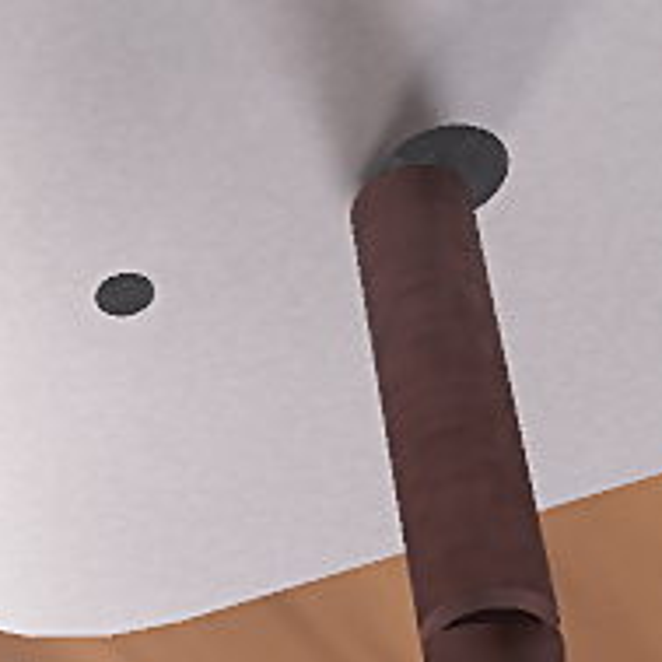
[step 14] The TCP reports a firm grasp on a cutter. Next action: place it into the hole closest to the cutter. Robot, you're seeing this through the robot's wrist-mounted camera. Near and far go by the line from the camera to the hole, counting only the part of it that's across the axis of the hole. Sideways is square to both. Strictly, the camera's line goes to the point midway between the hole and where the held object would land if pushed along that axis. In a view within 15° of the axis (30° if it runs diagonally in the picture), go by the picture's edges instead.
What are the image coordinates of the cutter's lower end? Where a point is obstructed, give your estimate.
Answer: x=408, y=199
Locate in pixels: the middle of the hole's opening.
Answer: x=442, y=174
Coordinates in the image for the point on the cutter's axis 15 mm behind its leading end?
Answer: x=449, y=417
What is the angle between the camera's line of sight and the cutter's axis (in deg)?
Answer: 44.5
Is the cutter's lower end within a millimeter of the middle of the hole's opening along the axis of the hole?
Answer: Yes
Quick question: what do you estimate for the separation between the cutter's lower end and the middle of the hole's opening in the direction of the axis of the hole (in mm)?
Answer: 0.3
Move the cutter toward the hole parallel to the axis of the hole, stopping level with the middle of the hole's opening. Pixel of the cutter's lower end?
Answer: x=408, y=196
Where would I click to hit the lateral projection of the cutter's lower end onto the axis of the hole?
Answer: x=443, y=178
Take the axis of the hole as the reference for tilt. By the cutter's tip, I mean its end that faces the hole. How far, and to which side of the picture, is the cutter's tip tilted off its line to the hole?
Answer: 2.1° to the right
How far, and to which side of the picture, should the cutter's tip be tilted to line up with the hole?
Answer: 2.1° to the left
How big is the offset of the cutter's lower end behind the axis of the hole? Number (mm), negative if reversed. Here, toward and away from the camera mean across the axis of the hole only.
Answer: +0.7
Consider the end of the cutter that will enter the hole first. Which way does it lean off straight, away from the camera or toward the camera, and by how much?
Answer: Toward the camera, 1.7°
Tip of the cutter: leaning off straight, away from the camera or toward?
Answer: Toward
